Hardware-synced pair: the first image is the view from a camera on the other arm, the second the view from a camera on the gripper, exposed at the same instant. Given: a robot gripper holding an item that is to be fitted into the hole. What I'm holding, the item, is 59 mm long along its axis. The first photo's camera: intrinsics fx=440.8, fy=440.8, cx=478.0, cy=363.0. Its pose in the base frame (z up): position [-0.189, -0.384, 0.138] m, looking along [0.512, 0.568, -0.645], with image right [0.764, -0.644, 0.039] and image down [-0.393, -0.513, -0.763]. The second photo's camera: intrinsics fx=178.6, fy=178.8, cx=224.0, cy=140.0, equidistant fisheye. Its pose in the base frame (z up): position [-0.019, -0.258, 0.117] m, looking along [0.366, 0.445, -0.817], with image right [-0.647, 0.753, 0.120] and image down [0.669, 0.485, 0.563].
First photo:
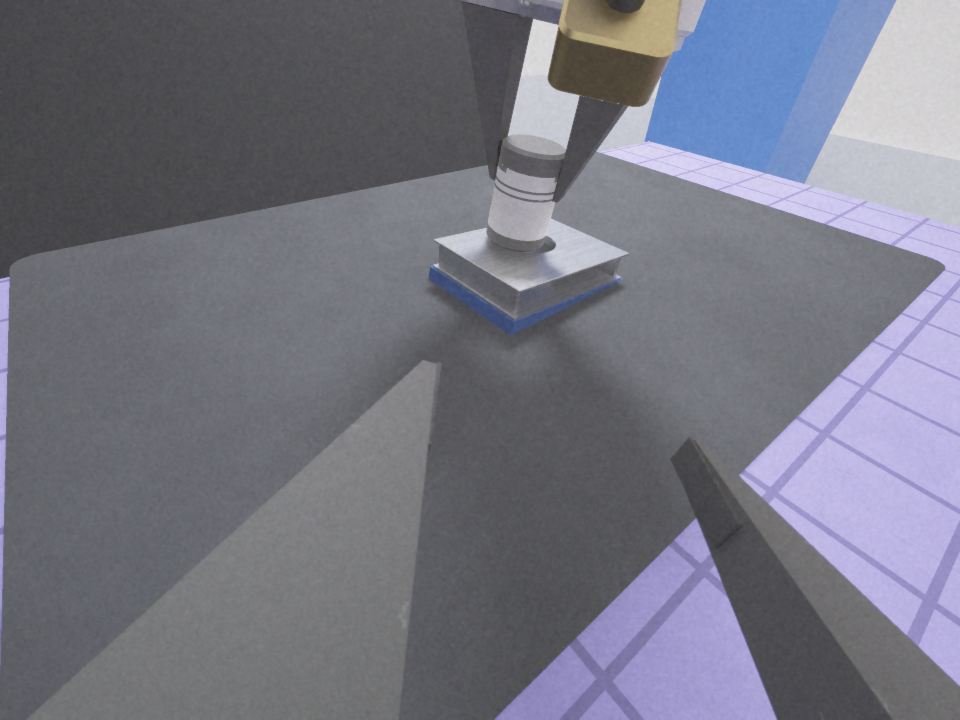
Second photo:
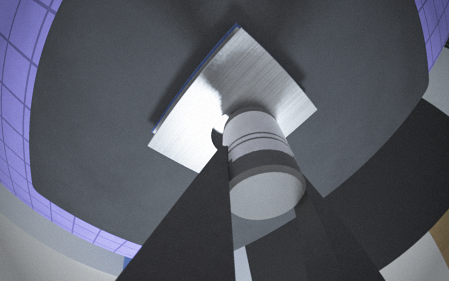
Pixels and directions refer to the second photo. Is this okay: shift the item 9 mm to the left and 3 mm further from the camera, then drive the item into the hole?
Not yet. Swing the item's back end 3° to the right and 5° further from the camera, pivoting on its leading end. Then make that move, and slide it straight in.
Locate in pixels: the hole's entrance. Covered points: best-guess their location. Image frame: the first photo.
x=525, y=240
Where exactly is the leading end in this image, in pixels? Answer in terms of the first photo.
x=514, y=238
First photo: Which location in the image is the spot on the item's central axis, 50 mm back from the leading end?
x=532, y=160
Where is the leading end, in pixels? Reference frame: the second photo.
x=250, y=130
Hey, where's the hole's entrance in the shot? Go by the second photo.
x=239, y=135
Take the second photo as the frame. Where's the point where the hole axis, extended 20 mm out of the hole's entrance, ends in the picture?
x=243, y=154
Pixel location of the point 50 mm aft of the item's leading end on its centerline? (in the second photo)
x=262, y=185
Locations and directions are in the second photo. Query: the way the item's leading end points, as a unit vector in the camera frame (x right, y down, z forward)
[0.00, -0.56, 0.83]
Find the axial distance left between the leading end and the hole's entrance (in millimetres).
2 mm
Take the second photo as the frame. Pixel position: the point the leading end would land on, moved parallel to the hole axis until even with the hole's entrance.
x=250, y=129
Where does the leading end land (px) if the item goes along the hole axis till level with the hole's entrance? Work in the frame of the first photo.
x=514, y=241
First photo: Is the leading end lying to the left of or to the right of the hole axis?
Left
